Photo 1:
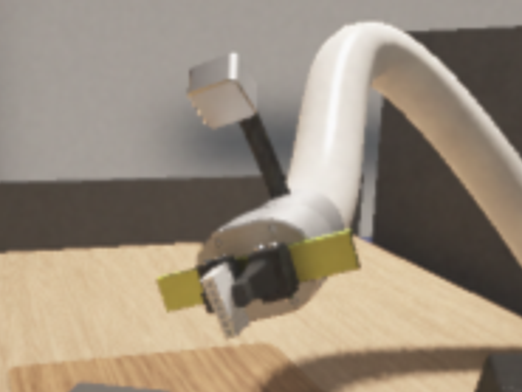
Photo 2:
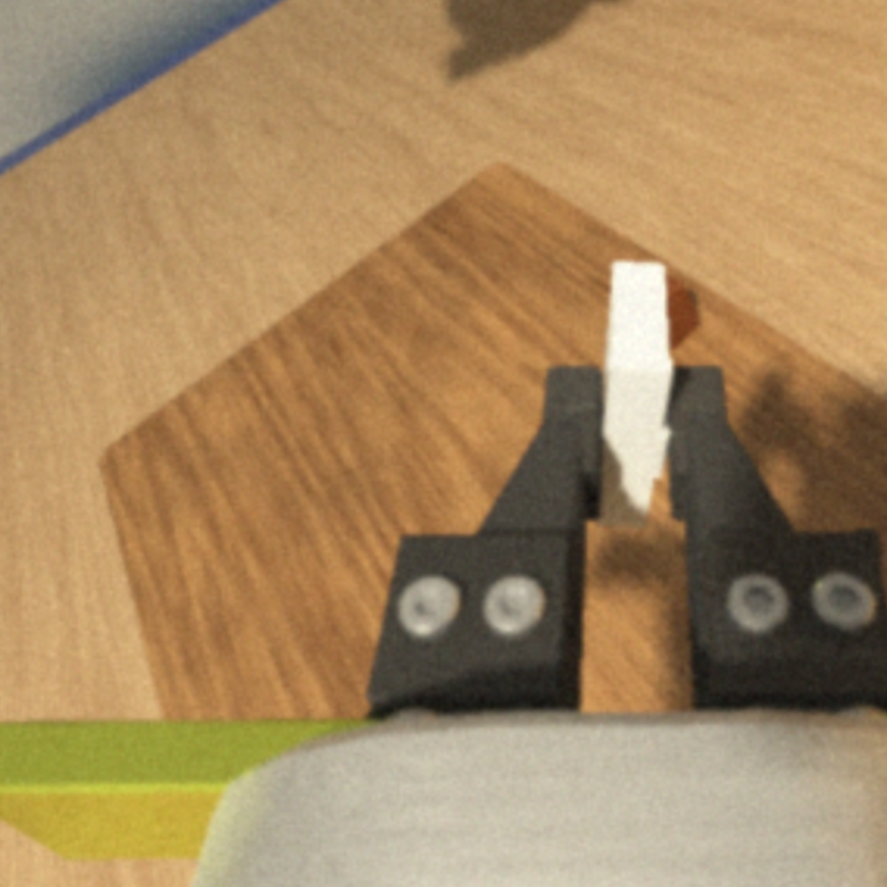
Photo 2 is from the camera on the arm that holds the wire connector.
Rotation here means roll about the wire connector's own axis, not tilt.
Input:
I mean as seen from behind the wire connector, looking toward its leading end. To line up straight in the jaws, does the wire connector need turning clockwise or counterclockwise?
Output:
counterclockwise
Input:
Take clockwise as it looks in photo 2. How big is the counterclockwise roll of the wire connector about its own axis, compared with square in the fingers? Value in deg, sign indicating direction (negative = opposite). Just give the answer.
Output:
-5.1
